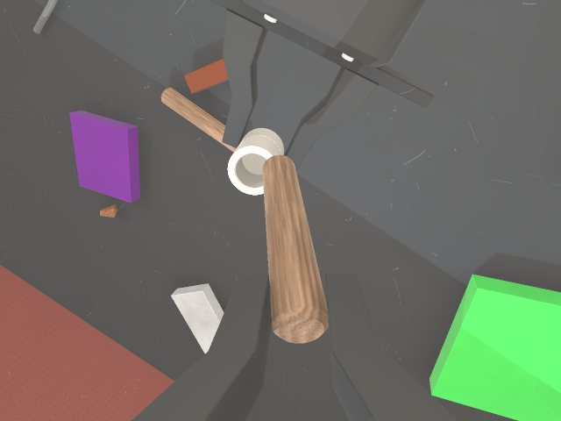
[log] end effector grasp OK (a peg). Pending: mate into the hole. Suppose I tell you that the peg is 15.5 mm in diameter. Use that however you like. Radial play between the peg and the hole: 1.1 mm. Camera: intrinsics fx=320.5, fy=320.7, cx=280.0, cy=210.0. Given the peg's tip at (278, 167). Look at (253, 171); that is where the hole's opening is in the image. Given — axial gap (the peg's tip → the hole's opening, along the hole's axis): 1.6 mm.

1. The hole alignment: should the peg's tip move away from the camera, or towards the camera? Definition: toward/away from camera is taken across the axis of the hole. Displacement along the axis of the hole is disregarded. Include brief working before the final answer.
Leading end at (278, 167), hole at (253, 171)
Gap along the axis ≈ 1.6 mm
Pushed straight in, it lands at (278, 166)
Its miss has a component of 12.7 px towards the camera
Scale that way ≈ 1.94 px/mm
Offset = 12.7 / 1.94 = 6.5 mm
Answer: Away
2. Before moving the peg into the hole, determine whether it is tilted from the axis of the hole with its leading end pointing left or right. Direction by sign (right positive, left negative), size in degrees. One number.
-11
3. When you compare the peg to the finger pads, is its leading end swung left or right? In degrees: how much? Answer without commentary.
Left, 8°
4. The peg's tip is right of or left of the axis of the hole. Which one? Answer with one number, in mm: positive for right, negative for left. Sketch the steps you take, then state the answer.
Leading end at (278, 167), hole at (253, 171)
Gap along the axis ≈ 1.6 mm
Pushed straight in, it lands at (278, 166)
Its miss has a component of 22.8 px right
Scale that way ≈ 2.08 px/mm
Offset = 22.8 / 2.08 = 11.0 mm
Answer: 11.0
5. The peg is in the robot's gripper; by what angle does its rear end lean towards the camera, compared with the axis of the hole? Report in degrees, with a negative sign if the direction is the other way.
-6
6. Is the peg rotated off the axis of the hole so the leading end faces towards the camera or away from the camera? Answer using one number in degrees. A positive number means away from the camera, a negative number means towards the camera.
-6
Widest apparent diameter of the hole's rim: 37 px
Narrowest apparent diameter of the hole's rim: 33 px
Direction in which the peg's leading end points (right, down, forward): [-0.08, -0.60, 0.80]
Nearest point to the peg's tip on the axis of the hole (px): (252, 172)
